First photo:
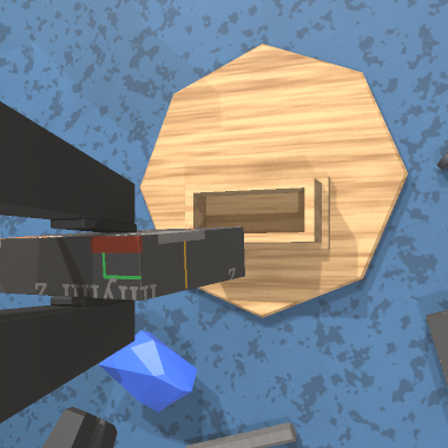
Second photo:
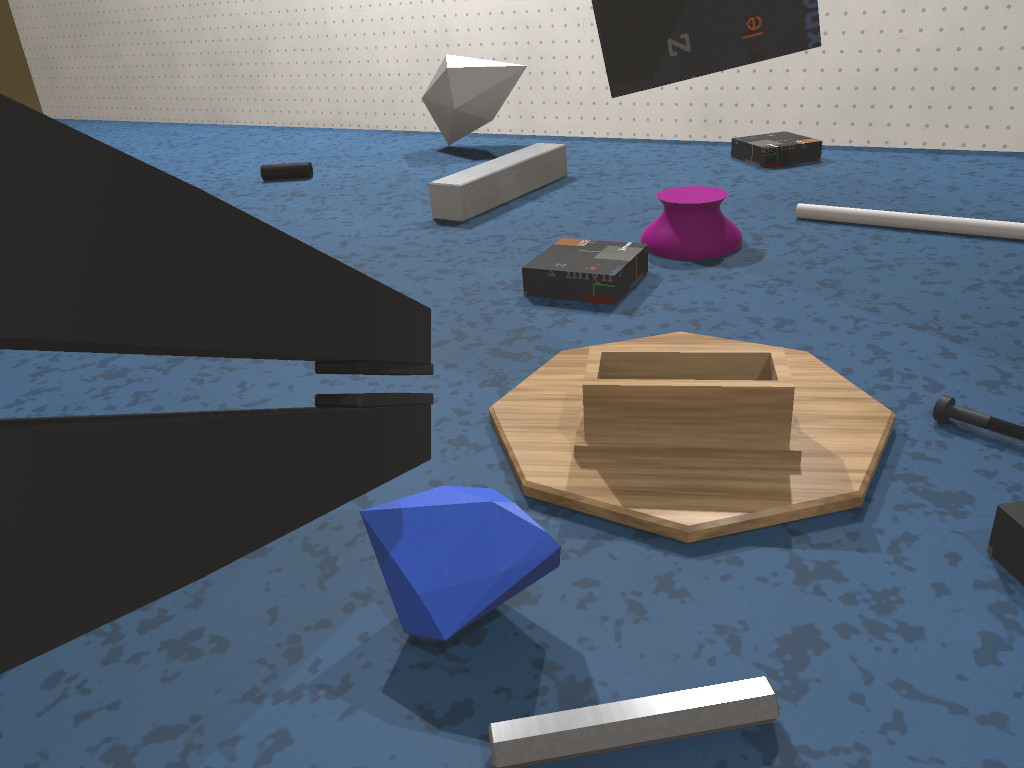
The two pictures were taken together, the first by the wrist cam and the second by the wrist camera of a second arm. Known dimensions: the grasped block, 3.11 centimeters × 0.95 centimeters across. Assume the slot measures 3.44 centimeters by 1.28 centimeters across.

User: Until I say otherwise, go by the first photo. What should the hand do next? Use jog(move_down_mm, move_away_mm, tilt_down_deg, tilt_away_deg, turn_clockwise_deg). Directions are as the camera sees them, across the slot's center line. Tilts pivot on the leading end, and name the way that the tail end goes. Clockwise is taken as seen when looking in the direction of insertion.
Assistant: jog(-12.2, 4.6, -7, -10, 0)
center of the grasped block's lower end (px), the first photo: [177, 251]
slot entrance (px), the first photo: [246, 211]
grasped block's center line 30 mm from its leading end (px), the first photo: [75, 265]
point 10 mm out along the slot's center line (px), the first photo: [236, 209]
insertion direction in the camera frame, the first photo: [0.37, 0.00, 0.93]
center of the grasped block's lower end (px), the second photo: [711, 66]
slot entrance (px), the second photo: [685, 365]
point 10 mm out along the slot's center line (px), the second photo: [686, 319]
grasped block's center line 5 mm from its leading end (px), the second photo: [706, 33]
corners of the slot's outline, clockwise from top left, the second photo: [601, 352], [770, 352], [778, 380], [597, 378]
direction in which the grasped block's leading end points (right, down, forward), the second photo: [0.27, 0.84, 0.48]
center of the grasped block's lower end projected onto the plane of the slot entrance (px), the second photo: [700, 395]
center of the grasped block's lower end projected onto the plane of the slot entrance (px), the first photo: [254, 255]
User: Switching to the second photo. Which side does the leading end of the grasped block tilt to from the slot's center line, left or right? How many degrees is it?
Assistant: right, 10°
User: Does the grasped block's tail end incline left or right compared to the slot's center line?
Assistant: left
